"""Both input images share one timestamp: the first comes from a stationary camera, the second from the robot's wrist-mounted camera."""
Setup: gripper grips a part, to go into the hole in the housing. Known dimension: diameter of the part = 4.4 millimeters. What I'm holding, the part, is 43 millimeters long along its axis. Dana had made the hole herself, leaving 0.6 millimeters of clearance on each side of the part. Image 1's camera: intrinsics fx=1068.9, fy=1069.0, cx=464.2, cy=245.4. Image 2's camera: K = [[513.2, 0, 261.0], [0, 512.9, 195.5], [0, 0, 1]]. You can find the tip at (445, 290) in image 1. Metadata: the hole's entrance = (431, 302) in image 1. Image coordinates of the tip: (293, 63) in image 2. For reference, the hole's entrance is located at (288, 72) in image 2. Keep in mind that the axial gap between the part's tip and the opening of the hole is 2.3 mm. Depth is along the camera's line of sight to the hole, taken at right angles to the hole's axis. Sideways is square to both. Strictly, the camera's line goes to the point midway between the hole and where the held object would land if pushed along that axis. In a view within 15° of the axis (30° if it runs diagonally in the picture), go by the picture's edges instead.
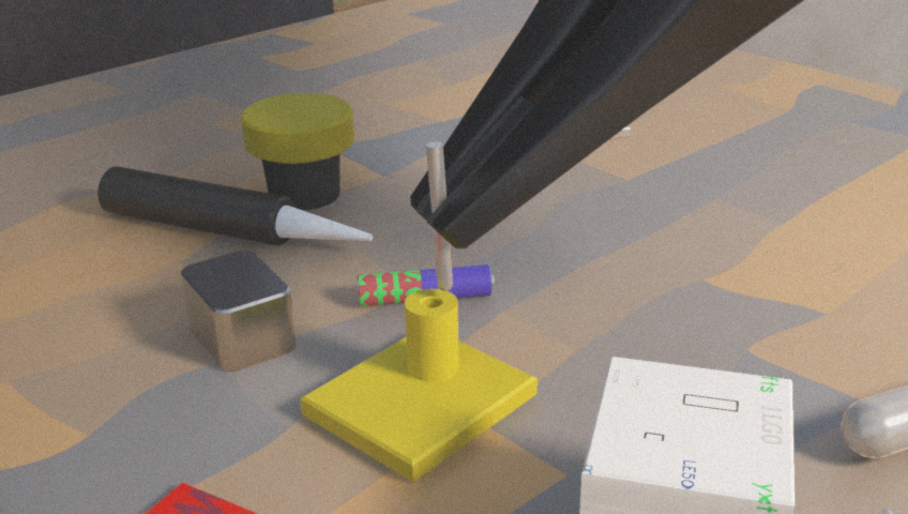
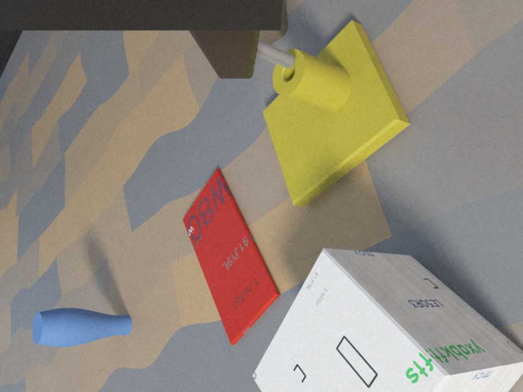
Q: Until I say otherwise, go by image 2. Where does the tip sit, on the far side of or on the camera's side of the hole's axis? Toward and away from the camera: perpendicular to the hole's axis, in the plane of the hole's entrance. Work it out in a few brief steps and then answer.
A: Image 2: tip at (293, 63), hole at (288, 72)
Image 1: tip at (445, 290), hole at (431, 302)
Let g be the gap along the axis, d the offset away from image 2's camera, and s the offset downward in image 2
s ≈ -3.0 mm
In image 2 it looks -0.5 mm out along the axis: 0.78 g + 0.63 d + 0.01 s = -0.5
In image 1 it looks 4.1 mm across the axis (right is positive): -0.98 d - 0.18 s = 4.1
Solving: g = 2.3 mm, d = -3.6 mm
Final answer: camera's side
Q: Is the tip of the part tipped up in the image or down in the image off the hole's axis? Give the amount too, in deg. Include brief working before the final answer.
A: Tip at (293, 63)
10 mm back along its center line: (268, 52)
If it were straight, that would be at (268, 53)
The difference has a component of 1.4 px up in the image
At about 3.52 px/mm, that's 1.4 / 3.52 = 0.4 mm
Its rear end leans asin(0.4 / 10) = 2° that way, so its tip points down in the image
Final answer: down, 2 degrees
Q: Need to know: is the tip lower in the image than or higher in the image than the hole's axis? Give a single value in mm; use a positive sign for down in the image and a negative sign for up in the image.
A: -3.0
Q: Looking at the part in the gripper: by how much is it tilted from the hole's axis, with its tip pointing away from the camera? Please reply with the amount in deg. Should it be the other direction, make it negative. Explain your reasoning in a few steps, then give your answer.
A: If it were straight, the part would be seen about 51° from end-on
It's seen about 54° from end-on
Its rear end leans 54 - 51 = 3° away from the camera, so its tip points towards the camera
Final answer: -3
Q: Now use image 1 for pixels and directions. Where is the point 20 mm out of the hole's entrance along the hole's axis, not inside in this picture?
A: (429, 238)
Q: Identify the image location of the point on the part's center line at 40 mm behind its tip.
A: (435, 156)
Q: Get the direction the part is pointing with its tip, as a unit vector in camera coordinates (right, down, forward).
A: [0.06, 0.90, 0.42]
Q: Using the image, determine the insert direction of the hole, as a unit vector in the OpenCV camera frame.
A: [0.01, 0.88, 0.47]
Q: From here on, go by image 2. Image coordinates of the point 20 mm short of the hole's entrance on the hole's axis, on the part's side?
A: (238, 53)
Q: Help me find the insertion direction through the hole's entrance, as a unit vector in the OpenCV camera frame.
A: [0.76, 0.12, 0.63]
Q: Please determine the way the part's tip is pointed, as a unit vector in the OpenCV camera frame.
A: [0.77, 0.18, 0.61]
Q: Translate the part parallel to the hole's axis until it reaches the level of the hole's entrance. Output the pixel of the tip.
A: (298, 65)
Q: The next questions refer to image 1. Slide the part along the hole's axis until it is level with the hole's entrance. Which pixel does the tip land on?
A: (445, 297)
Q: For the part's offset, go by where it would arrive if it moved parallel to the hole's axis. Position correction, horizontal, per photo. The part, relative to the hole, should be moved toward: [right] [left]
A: Left
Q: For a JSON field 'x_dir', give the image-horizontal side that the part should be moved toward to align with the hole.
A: left
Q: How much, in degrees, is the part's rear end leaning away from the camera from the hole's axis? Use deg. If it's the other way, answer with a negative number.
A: 3
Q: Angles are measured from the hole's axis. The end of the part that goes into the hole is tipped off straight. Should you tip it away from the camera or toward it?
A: away
